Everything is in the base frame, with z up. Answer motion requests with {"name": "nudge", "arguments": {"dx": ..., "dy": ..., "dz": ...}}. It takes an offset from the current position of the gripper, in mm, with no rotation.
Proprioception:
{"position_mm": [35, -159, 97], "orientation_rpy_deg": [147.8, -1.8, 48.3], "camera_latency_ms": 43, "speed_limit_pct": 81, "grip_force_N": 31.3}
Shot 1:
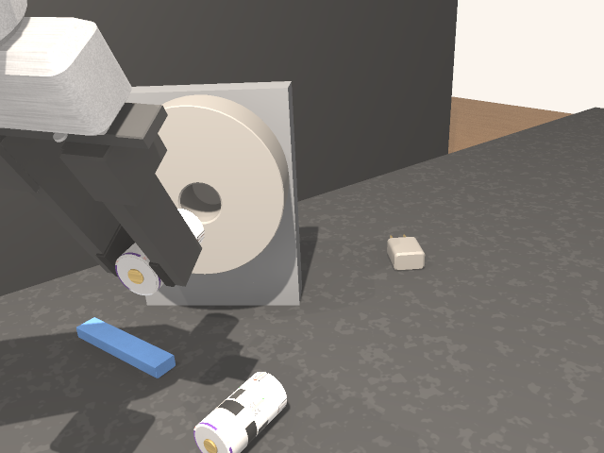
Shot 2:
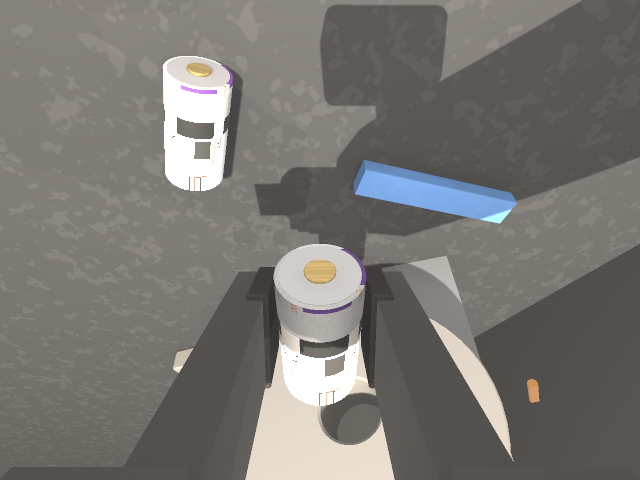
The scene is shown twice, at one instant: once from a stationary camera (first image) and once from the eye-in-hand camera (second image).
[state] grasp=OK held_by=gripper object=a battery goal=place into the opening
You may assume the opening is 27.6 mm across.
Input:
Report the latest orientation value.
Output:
[147.8, -1.8, 48.3]

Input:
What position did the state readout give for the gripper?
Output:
[35, -159, 97]

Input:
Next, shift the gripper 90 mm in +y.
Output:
{"name": "nudge", "arguments": {"dx": 0, "dy": 90, "dz": 0}}
